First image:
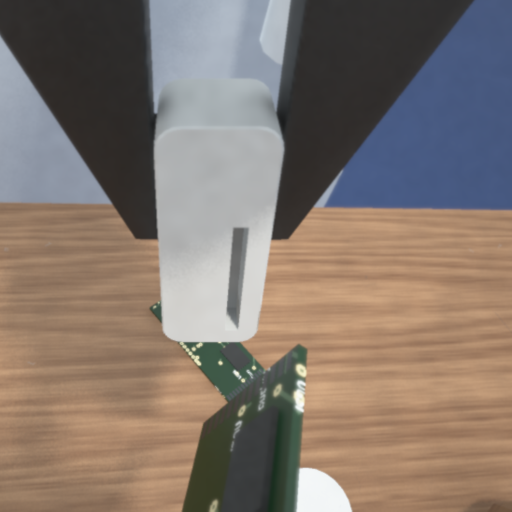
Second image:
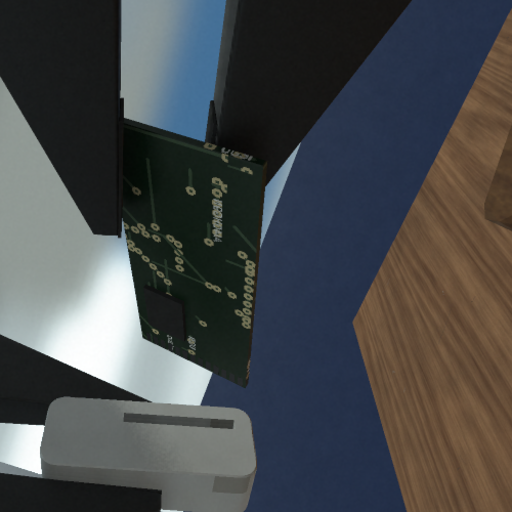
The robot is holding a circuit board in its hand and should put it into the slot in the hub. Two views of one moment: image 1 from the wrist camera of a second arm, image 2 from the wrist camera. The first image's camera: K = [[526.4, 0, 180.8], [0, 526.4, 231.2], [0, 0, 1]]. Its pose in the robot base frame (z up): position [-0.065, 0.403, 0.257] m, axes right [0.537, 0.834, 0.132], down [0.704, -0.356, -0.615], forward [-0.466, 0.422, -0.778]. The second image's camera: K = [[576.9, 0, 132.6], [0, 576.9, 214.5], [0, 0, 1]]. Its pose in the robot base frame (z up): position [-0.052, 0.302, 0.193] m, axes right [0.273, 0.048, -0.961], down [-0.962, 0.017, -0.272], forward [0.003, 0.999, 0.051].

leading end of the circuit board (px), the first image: (250,388)
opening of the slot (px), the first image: (235,283)
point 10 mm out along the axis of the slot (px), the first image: (239,325)
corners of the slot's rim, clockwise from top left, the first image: (233,227), (249,227), (238,330), (224,330)
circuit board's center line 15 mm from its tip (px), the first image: (236,473)
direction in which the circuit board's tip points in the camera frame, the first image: [0.24, -0.55, 0.80]
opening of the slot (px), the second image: (179,420)
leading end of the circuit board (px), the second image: (193,360)
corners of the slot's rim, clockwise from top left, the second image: (124,412), (234,420), (235,429), (123,421)
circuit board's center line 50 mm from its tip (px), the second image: (185,214)
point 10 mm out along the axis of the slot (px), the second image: (182,395)
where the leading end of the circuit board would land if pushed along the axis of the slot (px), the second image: (185,417)
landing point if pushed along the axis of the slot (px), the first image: (240,290)

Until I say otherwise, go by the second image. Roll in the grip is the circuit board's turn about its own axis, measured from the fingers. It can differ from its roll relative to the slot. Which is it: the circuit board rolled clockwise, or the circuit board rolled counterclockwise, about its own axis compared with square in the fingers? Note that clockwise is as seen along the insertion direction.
clockwise

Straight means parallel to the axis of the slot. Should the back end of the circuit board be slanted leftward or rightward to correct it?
It should be slanted rightward.

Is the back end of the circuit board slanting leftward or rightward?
It slants leftward.

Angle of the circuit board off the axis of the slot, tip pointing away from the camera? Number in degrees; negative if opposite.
14

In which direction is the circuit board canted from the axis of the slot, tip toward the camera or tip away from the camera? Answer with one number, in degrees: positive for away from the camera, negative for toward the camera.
14

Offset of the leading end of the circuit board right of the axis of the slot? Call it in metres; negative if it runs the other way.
0.0016

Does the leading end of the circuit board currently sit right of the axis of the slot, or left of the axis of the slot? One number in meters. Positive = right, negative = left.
0.0016

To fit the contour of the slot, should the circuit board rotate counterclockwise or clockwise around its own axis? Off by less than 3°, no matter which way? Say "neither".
counterclockwise

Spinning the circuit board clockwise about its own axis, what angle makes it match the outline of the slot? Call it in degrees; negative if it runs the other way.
-30

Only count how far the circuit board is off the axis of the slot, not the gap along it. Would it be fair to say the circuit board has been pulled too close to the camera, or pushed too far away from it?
pushed

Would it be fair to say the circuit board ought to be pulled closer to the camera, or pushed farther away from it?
pulled

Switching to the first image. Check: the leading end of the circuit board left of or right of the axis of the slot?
right
